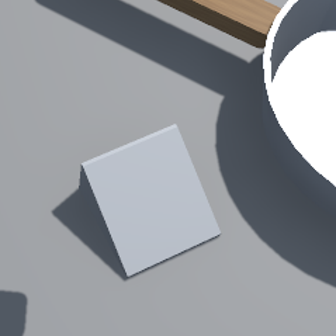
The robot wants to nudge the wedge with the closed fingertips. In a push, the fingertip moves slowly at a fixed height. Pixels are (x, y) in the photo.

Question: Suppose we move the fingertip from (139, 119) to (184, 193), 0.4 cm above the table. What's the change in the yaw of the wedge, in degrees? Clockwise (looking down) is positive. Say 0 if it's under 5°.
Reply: 54
